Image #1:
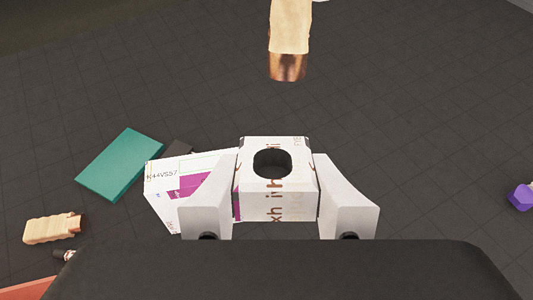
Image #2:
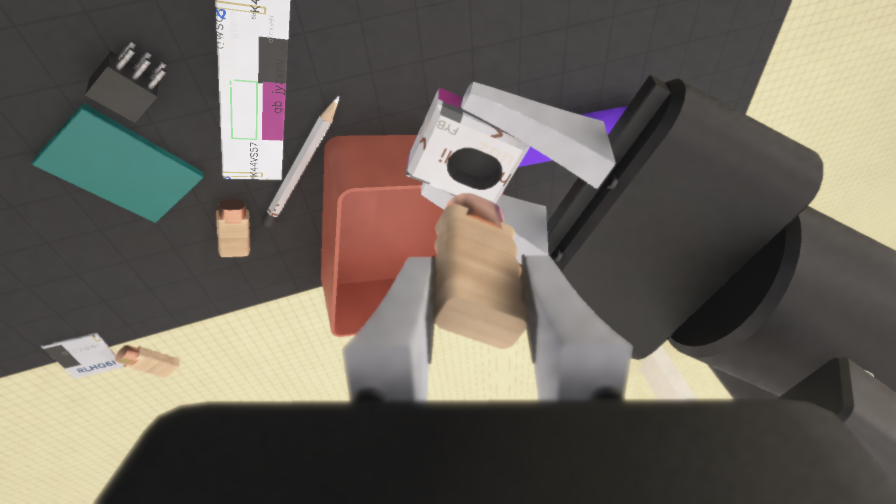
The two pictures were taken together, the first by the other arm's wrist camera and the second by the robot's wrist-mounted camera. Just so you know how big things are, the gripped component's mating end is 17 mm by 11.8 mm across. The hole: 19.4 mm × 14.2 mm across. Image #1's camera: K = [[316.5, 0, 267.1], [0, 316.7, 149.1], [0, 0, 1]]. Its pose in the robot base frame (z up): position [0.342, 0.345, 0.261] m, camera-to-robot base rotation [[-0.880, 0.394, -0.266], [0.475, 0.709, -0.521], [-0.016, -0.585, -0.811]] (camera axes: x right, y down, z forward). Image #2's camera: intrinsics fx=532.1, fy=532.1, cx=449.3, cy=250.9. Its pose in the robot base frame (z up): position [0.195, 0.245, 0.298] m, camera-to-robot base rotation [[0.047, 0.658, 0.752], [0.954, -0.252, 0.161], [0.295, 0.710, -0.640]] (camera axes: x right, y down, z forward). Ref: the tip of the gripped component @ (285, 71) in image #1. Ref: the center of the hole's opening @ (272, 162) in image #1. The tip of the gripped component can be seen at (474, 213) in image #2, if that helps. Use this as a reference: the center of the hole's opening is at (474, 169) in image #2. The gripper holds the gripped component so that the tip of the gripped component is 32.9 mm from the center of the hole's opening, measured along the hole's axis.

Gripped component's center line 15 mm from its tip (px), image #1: (289, 20)
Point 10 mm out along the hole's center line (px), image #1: (272, 138)
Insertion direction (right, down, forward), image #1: [0.00, 0.83, 0.56]
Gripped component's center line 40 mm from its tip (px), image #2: (480, 309)
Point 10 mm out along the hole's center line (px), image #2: (475, 184)
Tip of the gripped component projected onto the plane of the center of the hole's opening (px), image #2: (472, 156)
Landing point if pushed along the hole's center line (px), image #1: (283, 157)
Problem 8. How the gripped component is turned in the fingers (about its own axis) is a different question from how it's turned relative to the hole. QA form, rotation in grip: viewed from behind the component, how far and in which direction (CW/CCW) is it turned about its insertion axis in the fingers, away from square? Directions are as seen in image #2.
27° CW
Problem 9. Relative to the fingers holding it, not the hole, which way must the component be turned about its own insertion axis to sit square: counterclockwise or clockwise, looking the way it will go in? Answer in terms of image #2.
Counterclockwise
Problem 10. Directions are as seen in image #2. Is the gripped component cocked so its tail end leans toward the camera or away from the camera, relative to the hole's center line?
Toward
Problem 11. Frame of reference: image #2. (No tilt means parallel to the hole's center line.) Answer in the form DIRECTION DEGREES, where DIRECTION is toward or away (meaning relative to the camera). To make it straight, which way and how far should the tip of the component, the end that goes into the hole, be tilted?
toward 2
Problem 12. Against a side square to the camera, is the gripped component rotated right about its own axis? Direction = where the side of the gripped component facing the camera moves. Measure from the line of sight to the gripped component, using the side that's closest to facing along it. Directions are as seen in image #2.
Yes
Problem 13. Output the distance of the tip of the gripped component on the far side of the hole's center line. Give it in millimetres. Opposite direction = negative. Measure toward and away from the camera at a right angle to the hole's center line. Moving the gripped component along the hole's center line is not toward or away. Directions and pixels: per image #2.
-5
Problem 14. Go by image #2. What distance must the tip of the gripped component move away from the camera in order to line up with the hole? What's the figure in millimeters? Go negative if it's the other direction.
5
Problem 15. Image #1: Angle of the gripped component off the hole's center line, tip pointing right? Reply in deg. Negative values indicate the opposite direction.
-2
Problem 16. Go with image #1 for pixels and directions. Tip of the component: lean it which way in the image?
Right
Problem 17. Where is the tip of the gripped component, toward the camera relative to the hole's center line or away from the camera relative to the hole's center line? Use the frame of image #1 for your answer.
Away
